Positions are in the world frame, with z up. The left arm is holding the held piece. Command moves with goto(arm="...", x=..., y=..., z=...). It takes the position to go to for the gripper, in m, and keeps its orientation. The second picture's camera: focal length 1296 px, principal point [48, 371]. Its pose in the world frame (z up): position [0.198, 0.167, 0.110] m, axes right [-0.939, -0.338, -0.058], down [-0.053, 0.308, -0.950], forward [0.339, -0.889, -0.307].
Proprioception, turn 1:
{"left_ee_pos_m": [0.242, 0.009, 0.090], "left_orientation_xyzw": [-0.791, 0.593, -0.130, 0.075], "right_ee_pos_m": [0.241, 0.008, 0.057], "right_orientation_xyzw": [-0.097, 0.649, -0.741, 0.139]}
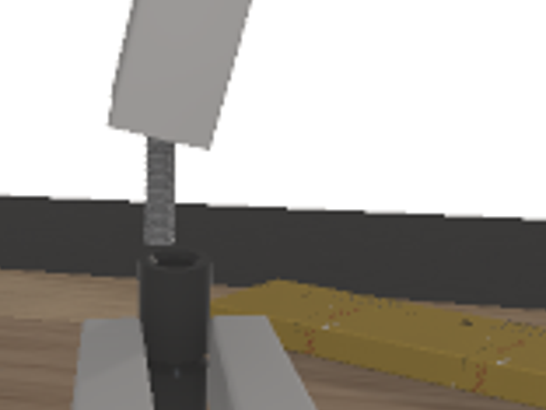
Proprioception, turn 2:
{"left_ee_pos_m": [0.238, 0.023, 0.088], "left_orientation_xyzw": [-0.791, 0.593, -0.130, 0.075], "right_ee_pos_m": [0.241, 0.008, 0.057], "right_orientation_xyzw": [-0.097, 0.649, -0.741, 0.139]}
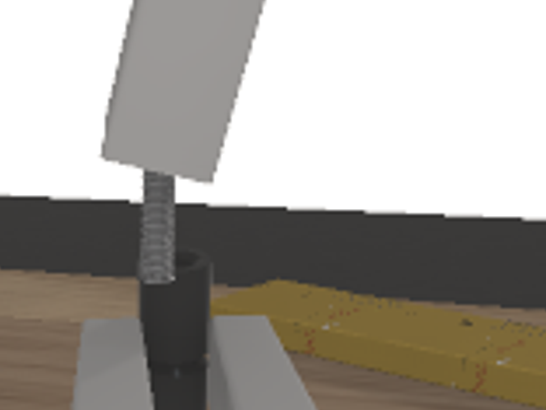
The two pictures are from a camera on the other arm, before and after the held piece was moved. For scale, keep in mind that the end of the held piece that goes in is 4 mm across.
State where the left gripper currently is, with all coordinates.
[0.238, 0.023, 0.088]
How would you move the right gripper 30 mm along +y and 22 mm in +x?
goto(arm="right", x=0.263, y=0.038, z=0.057)
